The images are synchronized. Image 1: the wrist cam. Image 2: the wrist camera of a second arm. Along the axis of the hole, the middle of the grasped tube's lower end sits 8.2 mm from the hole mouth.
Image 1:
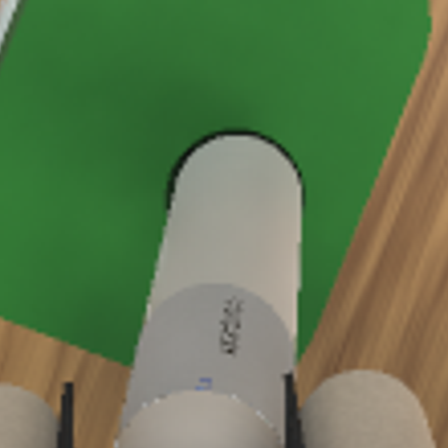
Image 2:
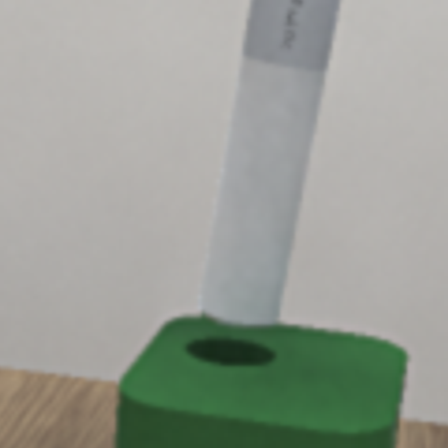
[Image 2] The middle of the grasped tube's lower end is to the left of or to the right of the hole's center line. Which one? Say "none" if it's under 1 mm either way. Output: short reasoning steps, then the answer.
Tip at (237, 317), hole at (230, 352)
Gap along the axis ≈ 8.2 mm
Pushed straight in, it lands at (233, 356)
Its miss has a component of 3.2 px right
Scale that way ≈ 5.02 px/mm
Offset = 3.2 / 5.02 = 0.6 mm
Answer: none

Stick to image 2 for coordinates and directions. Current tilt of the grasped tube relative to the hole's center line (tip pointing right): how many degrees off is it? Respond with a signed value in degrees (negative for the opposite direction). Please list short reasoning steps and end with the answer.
Tip at (237, 317)
50 mm back along its center line: (284, 60)
If it were straight, that would be at (261, 57)
The difference has a component of 23.2 px right
At about 5.39 px/mm, that's 23.2 / 5.39 = 4.3 mm
Its tail end leans asin(4.3 / 50) = 5° that way, so its tip points left
Answer: -5
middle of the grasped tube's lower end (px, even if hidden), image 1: (238, 196)
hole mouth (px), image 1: (235, 198)
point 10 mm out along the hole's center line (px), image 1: (238, 226)
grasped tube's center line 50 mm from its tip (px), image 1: (215, 363)
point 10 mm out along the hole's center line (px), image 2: (235, 303)
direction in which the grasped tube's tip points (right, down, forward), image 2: [-0.18, 0.92, 0.34]
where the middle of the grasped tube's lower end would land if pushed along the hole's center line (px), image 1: (236, 174)

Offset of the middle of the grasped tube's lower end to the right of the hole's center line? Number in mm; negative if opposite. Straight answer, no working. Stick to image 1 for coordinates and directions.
0.5

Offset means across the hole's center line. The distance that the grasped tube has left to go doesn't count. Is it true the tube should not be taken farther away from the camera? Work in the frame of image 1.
No

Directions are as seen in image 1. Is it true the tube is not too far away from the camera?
Yes
